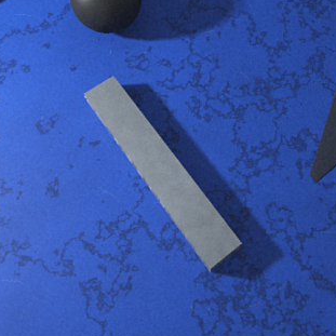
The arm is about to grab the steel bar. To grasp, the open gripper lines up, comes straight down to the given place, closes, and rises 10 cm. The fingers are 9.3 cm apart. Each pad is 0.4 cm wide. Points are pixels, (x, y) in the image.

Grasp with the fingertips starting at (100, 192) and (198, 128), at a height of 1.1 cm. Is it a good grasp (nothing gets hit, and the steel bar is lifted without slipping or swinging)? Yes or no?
Yes
